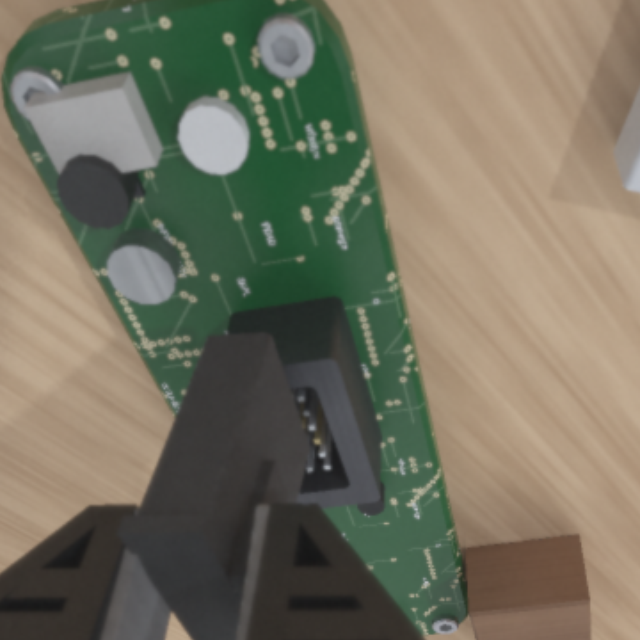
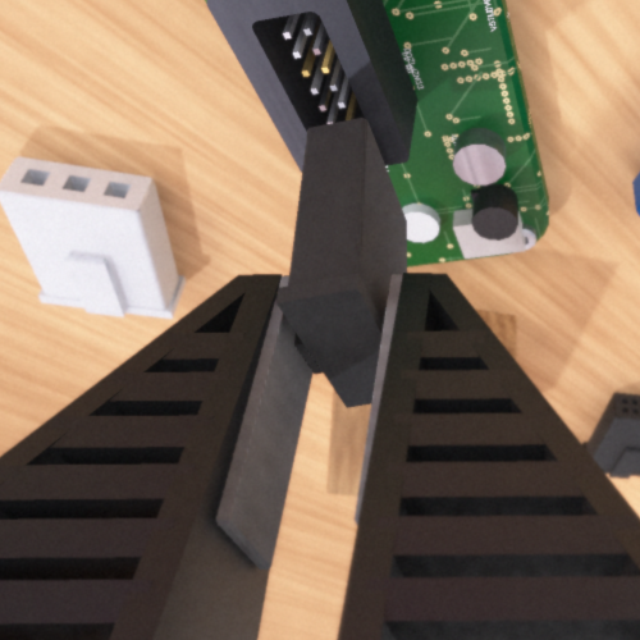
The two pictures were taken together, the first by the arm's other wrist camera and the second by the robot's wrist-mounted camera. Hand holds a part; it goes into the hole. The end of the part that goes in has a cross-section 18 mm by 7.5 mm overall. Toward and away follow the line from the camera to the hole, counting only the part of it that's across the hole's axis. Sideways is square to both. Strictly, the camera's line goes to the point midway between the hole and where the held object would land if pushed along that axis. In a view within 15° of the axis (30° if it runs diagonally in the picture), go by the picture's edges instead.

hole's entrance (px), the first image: (304, 444)
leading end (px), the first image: (262, 395)
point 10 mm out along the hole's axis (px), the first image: (298, 501)
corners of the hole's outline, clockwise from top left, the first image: (251, 394), (314, 385), (351, 487), (295, 494)
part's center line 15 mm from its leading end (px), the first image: (231, 491)
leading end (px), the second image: (360, 178)
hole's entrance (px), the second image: (317, 88)
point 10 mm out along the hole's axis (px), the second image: (302, 142)
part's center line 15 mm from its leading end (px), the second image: (356, 262)
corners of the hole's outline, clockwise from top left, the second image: (248, 22), (317, 10), (376, 144), (318, 153)
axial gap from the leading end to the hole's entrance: 3.3 mm
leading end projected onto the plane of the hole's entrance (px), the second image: (364, 161)
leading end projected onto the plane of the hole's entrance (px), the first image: (265, 376)
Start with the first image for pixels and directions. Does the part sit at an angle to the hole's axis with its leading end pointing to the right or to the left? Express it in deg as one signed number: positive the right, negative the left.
6
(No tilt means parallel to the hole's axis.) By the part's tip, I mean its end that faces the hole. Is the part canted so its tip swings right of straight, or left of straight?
Right
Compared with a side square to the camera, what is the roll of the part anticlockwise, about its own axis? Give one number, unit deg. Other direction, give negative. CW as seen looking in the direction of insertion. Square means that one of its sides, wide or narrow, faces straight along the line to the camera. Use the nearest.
30
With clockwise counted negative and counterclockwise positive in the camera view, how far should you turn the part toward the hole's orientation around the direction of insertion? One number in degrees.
+2°
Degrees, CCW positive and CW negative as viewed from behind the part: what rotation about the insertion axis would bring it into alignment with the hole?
2°
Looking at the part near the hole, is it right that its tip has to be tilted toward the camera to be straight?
No
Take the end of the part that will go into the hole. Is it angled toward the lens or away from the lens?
Toward the lens
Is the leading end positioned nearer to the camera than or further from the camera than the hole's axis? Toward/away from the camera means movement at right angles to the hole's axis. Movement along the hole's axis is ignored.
nearer
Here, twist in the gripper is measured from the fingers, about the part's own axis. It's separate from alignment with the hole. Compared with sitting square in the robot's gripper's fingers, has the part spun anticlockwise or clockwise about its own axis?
anticlockwise
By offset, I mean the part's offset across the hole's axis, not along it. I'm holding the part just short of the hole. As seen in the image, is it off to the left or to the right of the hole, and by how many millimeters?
To the left, 5.9 mm
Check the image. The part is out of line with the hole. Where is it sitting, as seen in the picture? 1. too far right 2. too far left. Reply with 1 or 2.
2
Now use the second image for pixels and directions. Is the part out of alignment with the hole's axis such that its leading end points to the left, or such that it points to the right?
left
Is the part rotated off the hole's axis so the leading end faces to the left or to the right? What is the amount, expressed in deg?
left, 5°
